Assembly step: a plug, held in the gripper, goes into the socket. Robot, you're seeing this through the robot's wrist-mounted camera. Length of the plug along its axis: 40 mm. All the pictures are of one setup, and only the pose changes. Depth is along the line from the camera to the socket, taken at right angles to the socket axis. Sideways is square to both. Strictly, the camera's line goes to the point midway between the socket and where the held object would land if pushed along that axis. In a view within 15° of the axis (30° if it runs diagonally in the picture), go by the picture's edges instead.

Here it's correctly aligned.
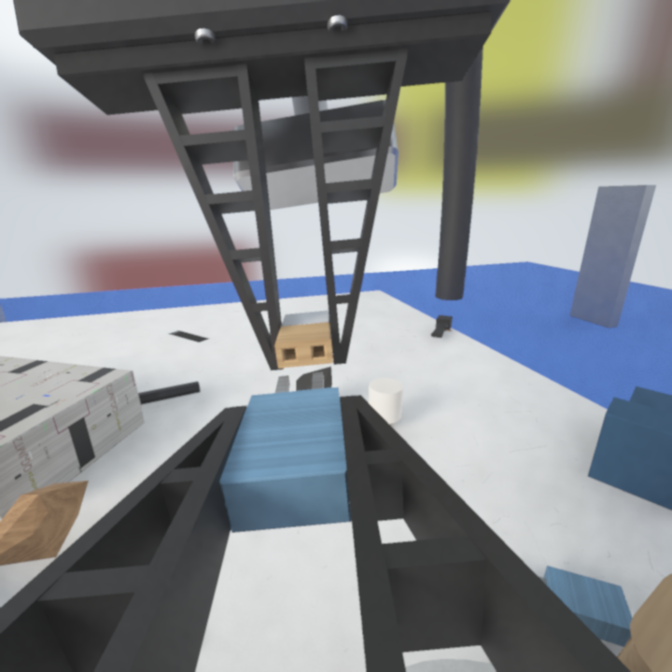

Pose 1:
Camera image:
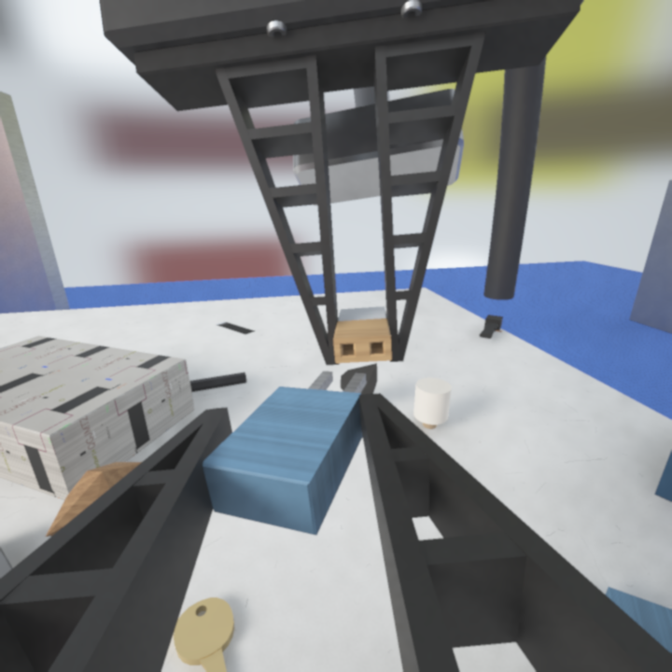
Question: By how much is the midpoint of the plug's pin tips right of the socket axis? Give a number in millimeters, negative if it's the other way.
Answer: -4
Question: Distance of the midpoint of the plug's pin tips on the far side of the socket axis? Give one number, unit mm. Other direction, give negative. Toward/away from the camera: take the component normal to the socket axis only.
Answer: 1
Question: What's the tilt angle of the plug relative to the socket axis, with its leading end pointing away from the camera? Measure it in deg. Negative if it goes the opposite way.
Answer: -2
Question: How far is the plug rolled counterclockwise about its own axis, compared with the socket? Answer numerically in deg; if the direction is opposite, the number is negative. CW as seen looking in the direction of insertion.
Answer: 0
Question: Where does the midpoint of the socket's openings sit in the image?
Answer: (362, 349)

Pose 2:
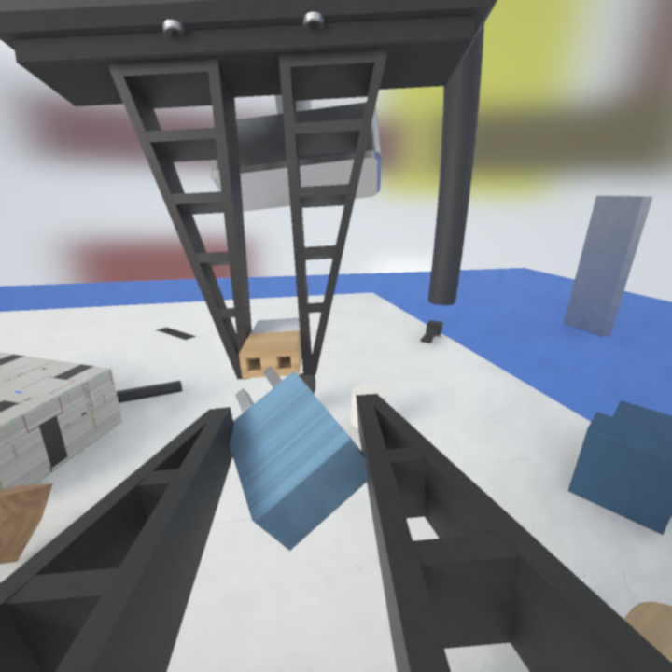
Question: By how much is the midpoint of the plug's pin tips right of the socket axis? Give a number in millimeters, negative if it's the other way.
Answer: -2
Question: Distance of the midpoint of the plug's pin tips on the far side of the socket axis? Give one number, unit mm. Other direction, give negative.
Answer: 0
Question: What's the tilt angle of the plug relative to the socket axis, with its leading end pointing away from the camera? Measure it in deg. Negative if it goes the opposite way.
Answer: 9
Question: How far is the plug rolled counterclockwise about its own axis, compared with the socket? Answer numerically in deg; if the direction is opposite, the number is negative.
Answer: 30
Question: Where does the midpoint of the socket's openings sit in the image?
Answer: (269, 364)

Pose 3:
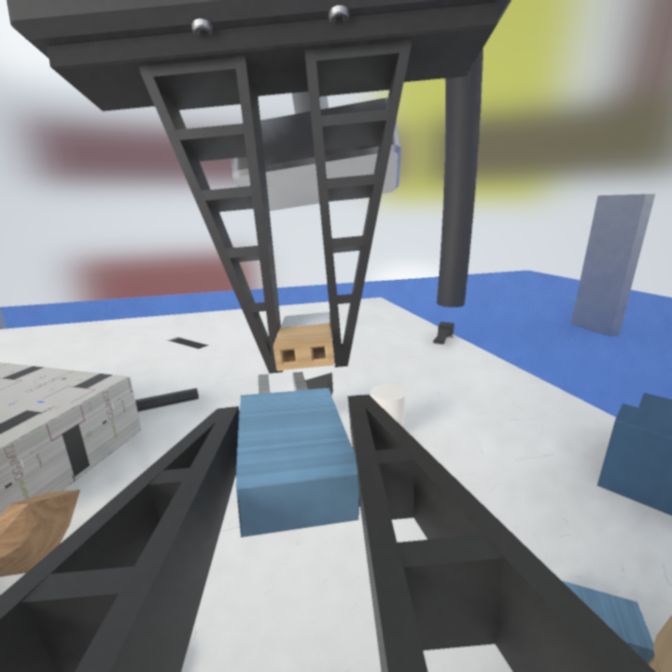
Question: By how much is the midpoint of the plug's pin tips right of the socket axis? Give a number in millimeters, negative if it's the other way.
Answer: -5
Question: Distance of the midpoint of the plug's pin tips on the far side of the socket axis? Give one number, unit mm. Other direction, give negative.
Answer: 2
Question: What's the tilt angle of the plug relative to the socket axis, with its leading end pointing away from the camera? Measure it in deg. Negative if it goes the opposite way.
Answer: -1
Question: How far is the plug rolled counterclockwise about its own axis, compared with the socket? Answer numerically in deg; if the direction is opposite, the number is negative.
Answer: -6
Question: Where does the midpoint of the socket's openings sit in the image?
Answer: (304, 355)

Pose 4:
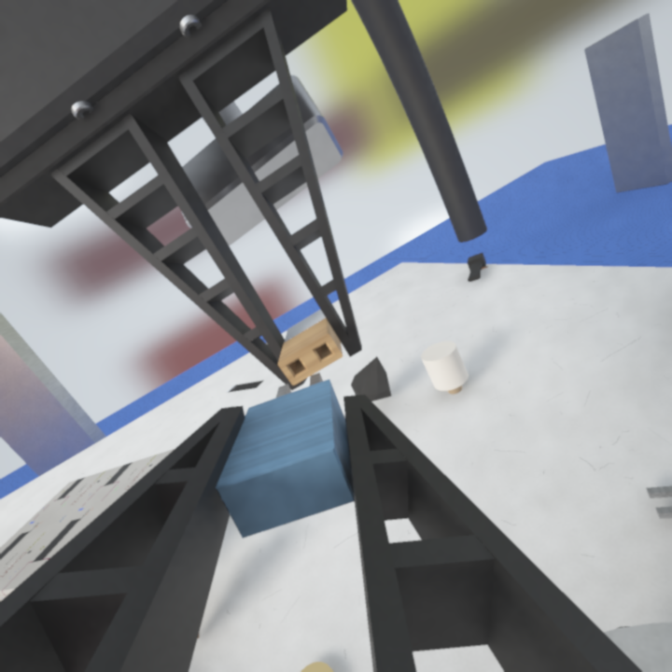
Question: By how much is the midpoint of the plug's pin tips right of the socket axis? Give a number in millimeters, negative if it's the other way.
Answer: -2
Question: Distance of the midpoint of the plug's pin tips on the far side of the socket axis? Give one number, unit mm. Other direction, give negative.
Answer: 3
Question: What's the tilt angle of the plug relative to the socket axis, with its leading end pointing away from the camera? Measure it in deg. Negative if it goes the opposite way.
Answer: 3
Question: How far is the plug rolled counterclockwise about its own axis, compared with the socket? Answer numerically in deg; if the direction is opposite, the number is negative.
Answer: -12
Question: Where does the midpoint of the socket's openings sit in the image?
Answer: (310, 360)

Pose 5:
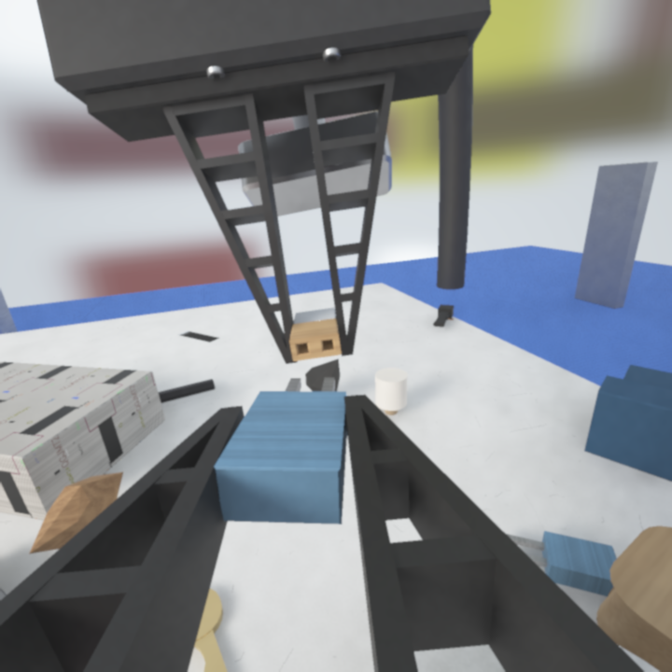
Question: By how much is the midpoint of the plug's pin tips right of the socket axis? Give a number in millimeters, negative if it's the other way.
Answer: 0
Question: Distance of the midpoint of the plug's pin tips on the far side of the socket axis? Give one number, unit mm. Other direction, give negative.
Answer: -3
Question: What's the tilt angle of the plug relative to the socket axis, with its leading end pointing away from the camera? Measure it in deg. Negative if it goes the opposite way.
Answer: 4
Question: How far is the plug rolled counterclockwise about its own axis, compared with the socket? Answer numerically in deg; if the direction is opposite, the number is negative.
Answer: -6
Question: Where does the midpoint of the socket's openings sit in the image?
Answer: (315, 347)

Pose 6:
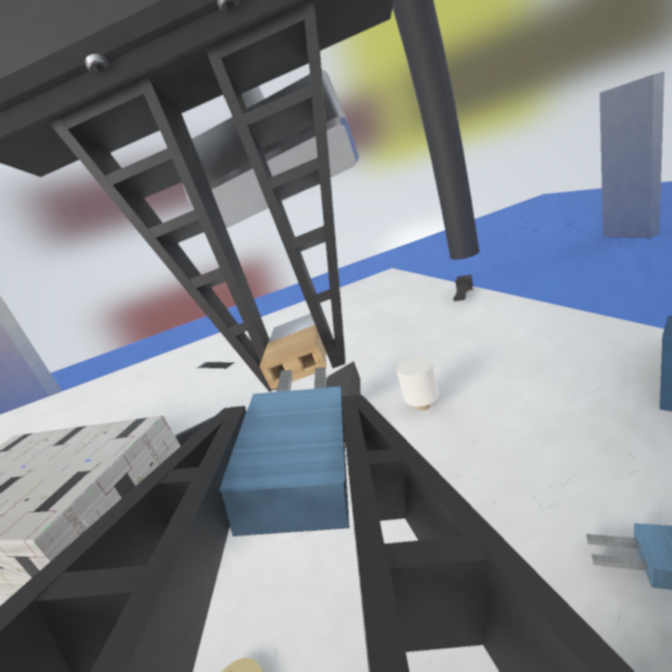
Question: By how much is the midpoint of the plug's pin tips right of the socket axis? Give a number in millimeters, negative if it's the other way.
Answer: 3
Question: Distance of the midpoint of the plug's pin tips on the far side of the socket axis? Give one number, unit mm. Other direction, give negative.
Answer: -2
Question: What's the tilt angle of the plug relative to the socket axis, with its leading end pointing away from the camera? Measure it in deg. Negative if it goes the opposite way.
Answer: -3
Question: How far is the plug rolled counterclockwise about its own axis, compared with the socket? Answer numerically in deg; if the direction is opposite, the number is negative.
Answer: -16
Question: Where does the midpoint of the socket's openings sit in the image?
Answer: (293, 367)

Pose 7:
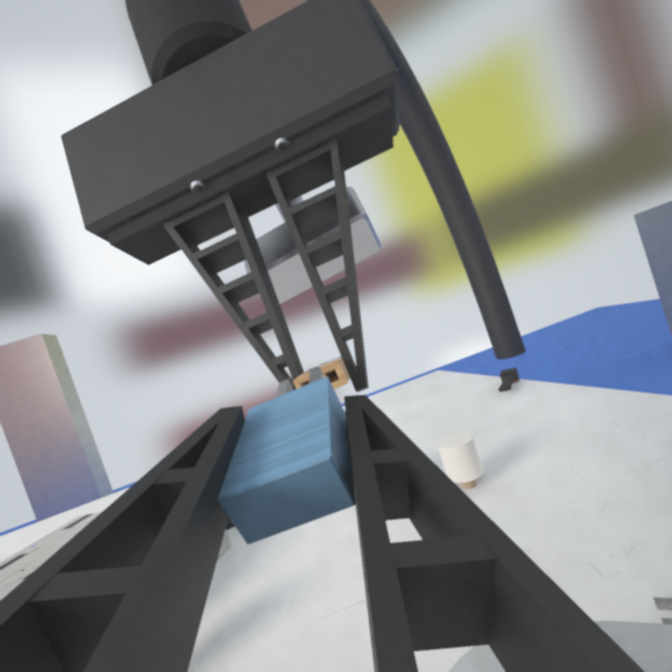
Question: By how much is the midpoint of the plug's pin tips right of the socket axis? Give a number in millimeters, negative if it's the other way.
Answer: -1
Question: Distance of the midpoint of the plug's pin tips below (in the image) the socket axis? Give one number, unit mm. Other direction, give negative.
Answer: -5
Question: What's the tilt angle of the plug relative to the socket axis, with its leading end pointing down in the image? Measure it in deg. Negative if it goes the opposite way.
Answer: -17
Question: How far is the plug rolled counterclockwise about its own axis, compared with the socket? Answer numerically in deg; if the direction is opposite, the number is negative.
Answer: 0
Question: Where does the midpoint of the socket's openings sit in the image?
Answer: (320, 382)
